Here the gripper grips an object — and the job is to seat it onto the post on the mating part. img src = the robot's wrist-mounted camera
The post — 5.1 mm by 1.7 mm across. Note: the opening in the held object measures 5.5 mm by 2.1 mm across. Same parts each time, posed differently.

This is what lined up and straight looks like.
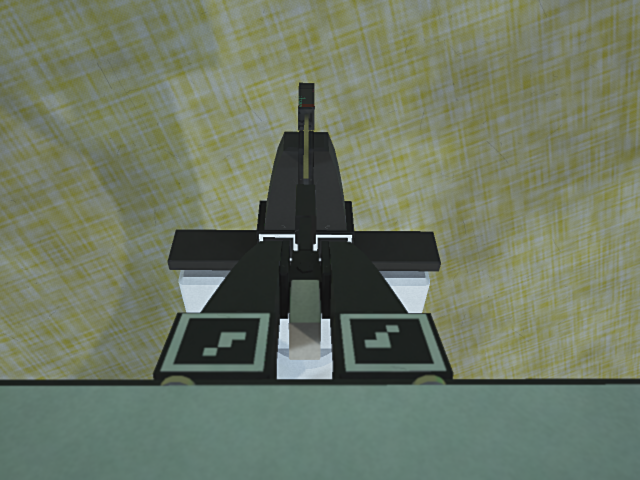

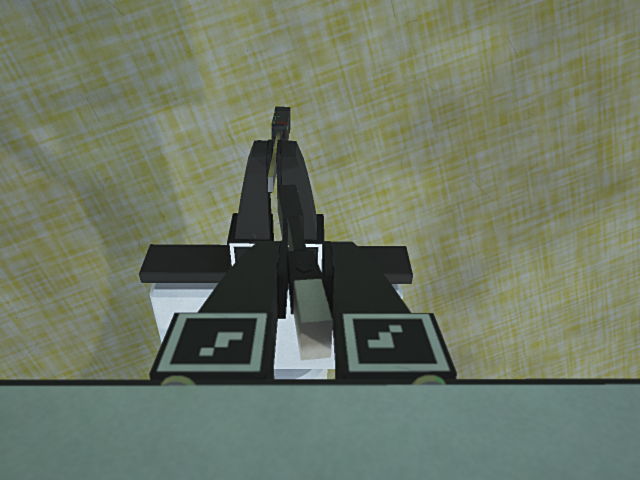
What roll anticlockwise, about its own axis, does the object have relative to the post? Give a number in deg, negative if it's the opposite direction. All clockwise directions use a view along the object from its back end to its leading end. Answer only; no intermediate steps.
0
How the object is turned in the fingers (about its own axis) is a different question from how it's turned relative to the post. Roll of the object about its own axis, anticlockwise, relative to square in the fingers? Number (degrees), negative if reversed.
0
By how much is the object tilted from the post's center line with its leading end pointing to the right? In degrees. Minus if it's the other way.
-8
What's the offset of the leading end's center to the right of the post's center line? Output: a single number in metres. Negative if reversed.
0.0057
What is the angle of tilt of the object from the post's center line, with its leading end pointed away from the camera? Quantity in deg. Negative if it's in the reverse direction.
-5

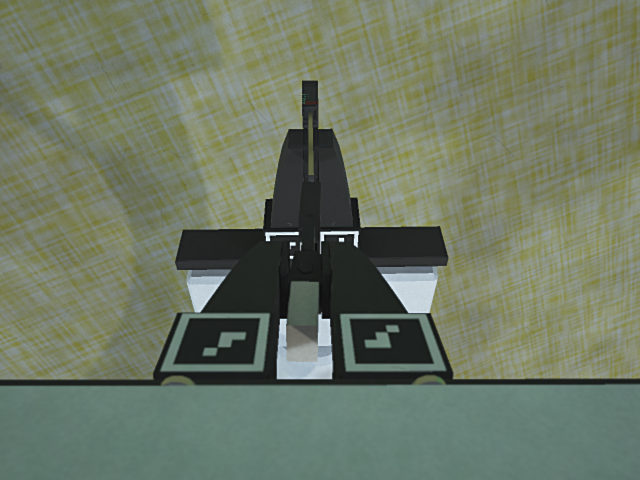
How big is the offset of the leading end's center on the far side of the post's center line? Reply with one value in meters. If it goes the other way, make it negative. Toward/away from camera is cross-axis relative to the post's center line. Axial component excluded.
0.0000
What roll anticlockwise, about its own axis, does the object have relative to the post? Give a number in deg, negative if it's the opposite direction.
-1
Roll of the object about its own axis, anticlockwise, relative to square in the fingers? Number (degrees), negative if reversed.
0
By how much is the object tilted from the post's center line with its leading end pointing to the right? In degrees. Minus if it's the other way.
2
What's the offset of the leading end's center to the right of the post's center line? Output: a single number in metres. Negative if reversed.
0.0000
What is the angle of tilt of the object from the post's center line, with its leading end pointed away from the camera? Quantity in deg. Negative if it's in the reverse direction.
-1

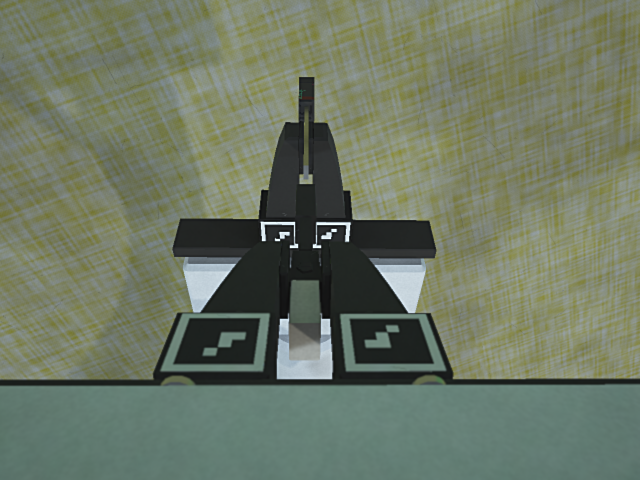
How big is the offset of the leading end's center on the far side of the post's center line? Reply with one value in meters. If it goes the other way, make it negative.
0.0001
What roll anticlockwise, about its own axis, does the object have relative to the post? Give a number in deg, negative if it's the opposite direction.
0
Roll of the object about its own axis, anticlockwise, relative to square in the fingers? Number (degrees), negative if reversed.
0
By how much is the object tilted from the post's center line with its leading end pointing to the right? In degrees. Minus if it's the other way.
0
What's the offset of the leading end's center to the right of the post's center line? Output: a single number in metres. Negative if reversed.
0.0001
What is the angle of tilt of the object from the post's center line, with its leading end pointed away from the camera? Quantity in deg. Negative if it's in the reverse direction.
0

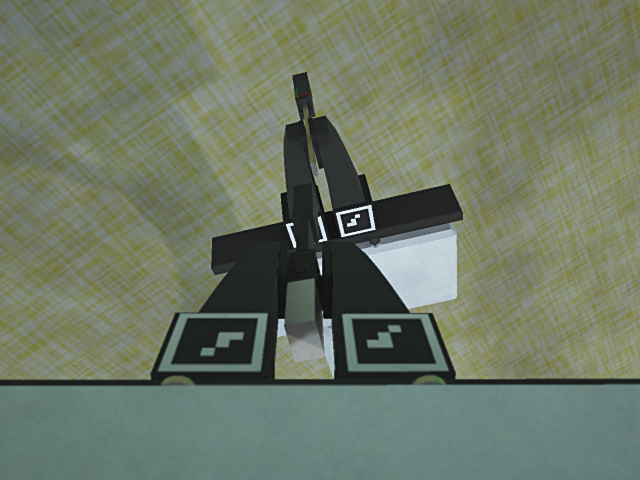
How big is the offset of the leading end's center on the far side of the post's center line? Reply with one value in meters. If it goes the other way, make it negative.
-0.0018
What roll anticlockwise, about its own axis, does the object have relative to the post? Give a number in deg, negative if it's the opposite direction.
-2
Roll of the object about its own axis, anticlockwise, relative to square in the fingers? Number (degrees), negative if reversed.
12
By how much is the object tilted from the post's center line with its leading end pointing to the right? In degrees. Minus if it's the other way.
3
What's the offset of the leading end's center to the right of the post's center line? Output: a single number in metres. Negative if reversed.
-0.0037
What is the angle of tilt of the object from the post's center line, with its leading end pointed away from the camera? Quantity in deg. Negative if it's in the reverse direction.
1
